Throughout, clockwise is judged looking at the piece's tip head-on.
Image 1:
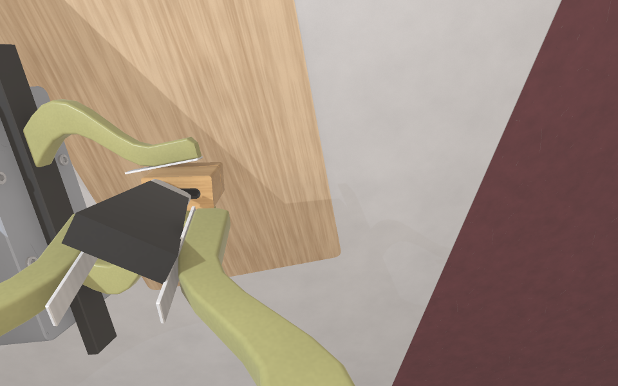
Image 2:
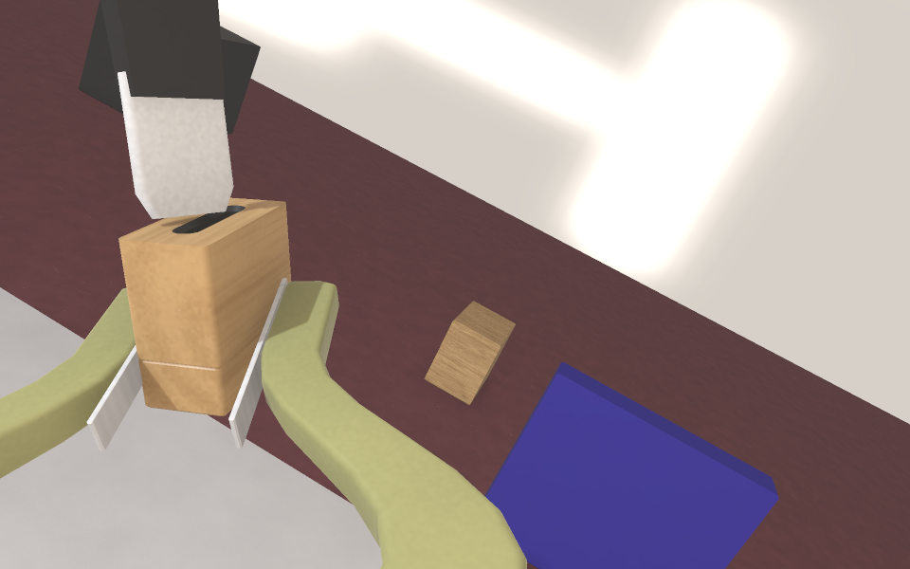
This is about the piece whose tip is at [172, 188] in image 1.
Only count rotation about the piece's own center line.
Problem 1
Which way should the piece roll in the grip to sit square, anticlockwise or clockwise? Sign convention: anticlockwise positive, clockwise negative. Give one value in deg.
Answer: -29
